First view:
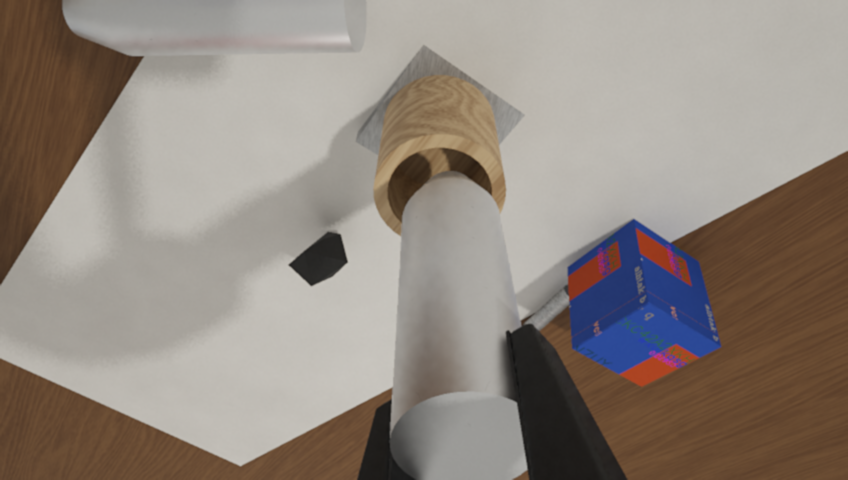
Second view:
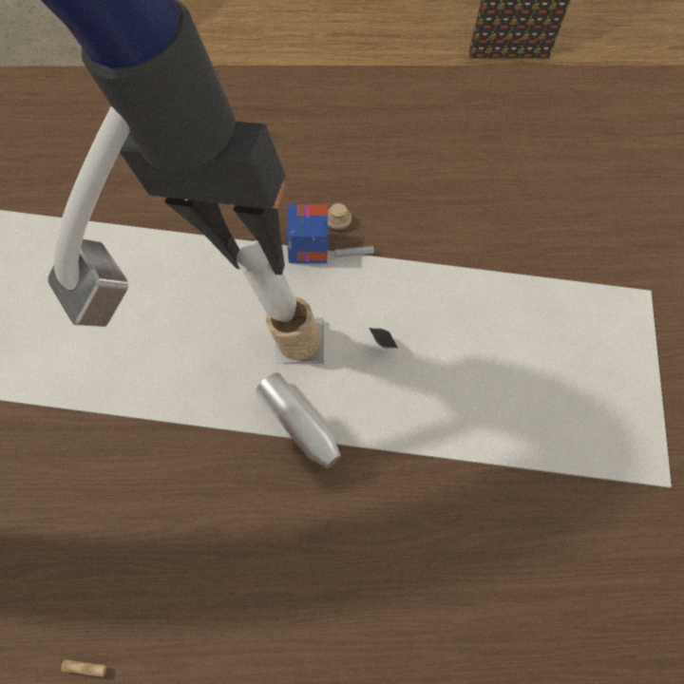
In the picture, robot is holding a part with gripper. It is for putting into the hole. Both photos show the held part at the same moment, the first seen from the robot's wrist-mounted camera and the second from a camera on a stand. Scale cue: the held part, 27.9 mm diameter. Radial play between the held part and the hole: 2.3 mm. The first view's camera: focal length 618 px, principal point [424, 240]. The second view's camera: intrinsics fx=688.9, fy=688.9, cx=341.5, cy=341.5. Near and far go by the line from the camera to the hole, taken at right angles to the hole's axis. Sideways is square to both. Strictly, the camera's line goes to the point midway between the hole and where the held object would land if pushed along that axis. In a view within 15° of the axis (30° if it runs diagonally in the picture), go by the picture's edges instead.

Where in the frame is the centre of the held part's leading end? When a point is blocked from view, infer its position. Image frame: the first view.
[449, 193]
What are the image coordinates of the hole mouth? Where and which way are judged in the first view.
[439, 194]
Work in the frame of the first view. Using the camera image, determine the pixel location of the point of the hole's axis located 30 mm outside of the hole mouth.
[440, 253]
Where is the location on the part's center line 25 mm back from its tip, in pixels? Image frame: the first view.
[452, 239]
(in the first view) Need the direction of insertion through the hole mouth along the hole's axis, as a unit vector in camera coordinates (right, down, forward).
[0.02, -0.59, 0.81]
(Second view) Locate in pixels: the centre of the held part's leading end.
[285, 314]
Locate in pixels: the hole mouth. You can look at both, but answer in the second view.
[288, 316]
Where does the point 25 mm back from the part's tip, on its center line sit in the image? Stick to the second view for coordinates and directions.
[277, 300]
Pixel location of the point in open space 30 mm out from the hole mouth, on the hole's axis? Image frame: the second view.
[281, 299]
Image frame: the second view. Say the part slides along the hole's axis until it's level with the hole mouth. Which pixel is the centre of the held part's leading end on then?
[285, 315]
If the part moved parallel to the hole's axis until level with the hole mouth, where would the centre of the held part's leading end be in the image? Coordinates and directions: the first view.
[449, 190]
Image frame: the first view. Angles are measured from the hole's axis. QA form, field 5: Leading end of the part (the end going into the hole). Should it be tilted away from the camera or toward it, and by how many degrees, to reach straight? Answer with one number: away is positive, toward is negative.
-2°
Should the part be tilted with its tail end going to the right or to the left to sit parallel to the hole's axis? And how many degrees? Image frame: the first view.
1° left
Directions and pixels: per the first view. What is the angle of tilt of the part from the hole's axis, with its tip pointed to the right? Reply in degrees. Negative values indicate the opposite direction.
-1
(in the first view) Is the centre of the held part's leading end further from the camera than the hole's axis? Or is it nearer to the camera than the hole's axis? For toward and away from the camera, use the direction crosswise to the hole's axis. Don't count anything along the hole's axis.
nearer
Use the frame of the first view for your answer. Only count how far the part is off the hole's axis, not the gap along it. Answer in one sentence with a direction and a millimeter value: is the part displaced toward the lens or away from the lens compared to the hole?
It is displaced 1.2 mm toward the lens.
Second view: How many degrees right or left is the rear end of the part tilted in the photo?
3° left.
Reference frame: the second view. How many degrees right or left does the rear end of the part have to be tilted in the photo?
3° right.
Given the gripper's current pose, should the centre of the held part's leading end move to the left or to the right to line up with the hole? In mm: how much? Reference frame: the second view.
2.0 mm right
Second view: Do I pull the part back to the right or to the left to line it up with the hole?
right
